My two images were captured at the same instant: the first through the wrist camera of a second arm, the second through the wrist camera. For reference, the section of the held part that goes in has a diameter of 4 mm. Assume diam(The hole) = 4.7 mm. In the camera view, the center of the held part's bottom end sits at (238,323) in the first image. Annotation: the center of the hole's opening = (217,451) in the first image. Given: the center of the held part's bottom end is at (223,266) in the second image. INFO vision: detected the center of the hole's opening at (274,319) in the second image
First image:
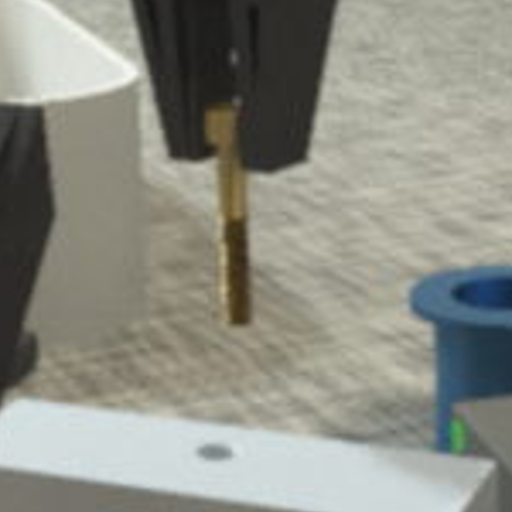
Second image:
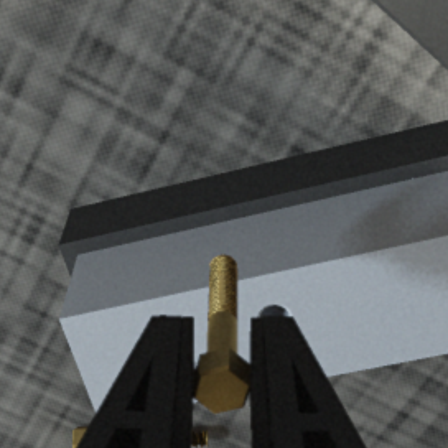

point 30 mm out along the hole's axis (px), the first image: (209,220)
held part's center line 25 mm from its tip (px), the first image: (230,141)
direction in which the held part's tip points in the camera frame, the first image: [0.03, 0.97, 0.22]
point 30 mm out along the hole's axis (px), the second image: (284,438)
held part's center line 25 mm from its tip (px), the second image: (222,369)
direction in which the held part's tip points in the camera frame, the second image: [0.05, -0.54, 0.84]
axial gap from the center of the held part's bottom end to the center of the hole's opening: 11.0 mm
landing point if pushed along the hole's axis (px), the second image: (223,231)
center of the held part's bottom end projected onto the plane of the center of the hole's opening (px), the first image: (241,401)
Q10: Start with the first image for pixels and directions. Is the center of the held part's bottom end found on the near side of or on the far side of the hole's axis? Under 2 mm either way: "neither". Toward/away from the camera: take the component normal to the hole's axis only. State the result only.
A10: far side
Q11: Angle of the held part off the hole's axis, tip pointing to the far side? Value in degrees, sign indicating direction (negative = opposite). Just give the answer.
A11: 0
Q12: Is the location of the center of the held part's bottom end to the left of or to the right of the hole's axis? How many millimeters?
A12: right, 3.2 mm
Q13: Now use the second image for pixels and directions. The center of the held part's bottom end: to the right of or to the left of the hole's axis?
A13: left
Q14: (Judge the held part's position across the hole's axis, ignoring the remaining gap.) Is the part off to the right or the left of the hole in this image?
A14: The left
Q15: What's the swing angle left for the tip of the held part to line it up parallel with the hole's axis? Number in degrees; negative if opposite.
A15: 0
